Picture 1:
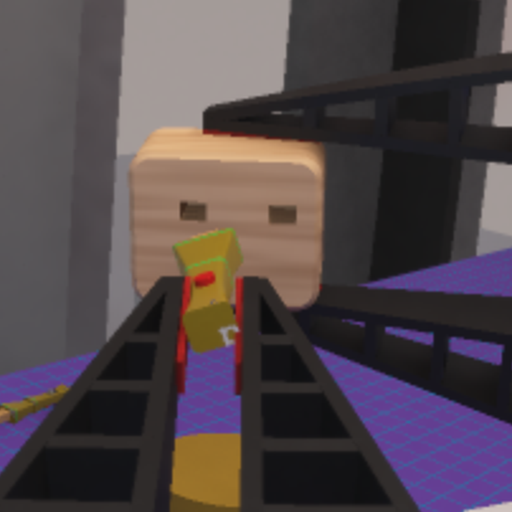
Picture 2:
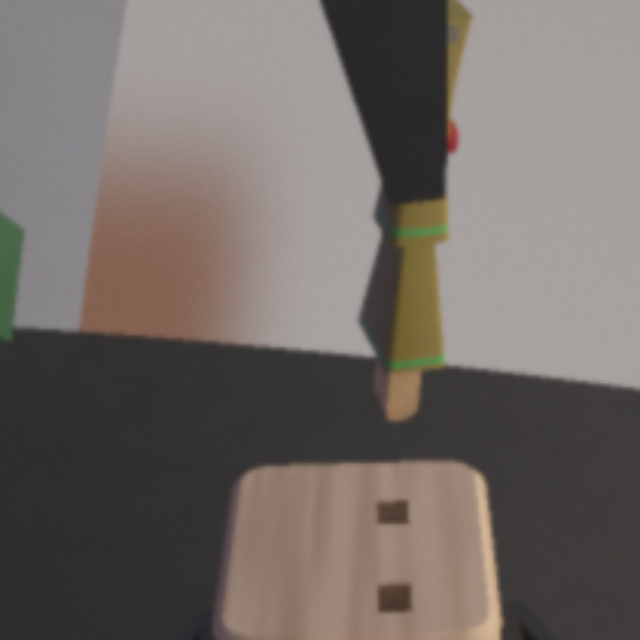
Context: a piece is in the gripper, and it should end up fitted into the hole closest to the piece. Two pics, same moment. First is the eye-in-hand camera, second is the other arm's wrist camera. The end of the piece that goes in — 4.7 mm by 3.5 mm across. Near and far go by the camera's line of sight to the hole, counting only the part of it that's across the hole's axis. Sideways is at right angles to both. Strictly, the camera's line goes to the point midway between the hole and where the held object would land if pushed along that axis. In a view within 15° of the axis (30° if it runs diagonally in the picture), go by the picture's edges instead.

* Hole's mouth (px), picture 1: (192, 211)
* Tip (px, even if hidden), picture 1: (207, 239)
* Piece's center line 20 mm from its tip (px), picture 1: (208, 271)
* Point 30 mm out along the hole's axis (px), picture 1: (167, 268)
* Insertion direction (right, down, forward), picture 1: [0.13, -0.41, 0.90]
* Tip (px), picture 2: (394, 412)
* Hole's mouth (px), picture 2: (392, 512)
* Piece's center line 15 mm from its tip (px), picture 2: (404, 299)
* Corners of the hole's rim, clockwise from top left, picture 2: (376, 501), (408, 500), (409, 523), (376, 524)
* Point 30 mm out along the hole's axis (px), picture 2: (386, 282)
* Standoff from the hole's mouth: 16.4 mm
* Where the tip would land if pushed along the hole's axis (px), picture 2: (397, 535)
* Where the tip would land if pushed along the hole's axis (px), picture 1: (218, 210)

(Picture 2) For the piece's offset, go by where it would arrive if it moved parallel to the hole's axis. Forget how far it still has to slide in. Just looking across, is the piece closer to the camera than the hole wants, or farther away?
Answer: closer

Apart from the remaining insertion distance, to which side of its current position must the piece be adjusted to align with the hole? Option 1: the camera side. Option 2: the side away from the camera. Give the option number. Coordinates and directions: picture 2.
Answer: 2

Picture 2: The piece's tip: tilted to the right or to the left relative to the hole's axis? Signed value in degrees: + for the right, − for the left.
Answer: -5

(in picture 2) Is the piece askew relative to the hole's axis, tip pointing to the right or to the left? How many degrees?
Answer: 5° left

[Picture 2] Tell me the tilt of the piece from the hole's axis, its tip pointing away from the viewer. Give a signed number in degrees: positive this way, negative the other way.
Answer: +8

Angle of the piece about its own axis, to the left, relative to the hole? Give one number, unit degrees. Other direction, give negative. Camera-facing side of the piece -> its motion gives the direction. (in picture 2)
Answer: -17

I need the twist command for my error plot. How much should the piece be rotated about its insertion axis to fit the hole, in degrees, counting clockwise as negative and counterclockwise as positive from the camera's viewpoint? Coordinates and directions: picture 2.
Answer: -17°

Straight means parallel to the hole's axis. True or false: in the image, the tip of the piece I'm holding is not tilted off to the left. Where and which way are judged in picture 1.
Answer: False

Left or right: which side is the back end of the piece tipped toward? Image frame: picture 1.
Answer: Right

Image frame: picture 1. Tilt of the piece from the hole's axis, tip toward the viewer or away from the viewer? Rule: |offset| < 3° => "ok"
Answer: Away

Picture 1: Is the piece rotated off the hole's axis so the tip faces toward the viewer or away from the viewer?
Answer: Away
